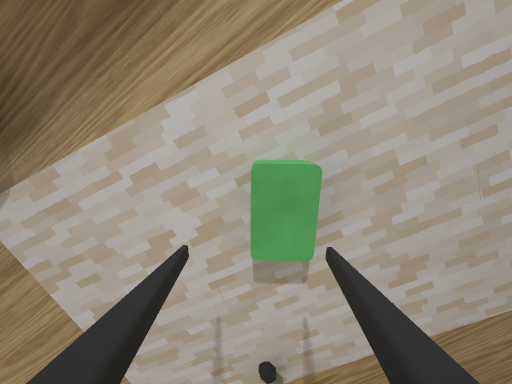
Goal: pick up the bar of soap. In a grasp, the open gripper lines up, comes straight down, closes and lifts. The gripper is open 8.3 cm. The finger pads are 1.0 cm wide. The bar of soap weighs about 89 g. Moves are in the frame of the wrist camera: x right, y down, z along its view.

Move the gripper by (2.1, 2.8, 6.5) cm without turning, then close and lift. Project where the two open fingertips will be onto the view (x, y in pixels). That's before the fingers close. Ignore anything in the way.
(234, 260) and (324, 261)

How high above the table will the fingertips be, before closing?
1.4 cm

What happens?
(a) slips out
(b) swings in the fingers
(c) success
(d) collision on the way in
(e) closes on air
e

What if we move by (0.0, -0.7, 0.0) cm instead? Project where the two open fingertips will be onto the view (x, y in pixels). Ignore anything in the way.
(188, 239) and (325, 241)

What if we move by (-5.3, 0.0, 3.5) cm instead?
(134, 237) and (241, 239)

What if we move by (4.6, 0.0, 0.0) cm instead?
(265, 251) and (403, 252)

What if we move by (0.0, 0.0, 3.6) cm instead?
(203, 237) and (309, 238)

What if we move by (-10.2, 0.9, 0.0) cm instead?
(20, 266) and (156, 268)

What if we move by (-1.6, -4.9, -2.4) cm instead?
(139, 163) and (310, 165)
